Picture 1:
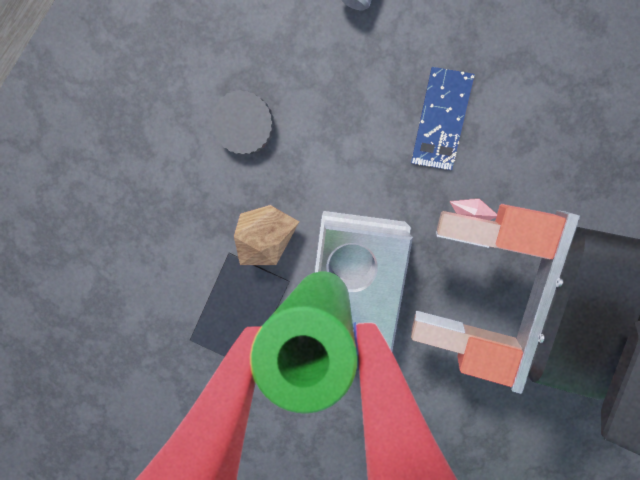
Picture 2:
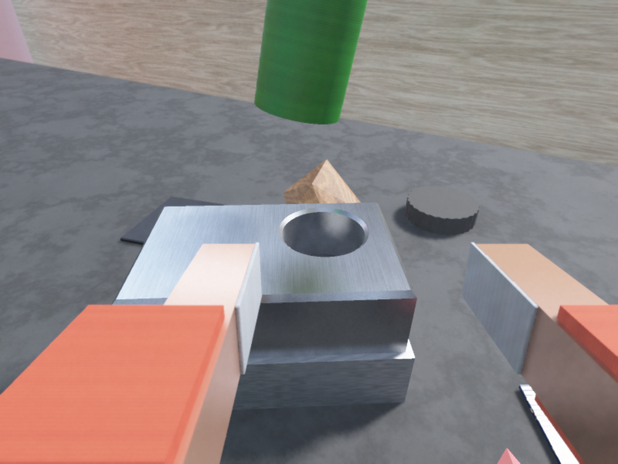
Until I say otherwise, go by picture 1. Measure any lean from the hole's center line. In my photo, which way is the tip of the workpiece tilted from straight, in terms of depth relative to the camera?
Away from the camera
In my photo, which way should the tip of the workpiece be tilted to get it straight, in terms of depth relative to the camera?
Toward the camera
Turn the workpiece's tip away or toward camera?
toward
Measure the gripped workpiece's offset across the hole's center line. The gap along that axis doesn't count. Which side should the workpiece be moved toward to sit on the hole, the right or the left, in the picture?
right
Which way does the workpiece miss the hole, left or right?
left
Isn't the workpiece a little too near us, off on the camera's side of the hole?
No
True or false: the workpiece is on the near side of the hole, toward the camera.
False
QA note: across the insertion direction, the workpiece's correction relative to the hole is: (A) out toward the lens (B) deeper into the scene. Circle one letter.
A
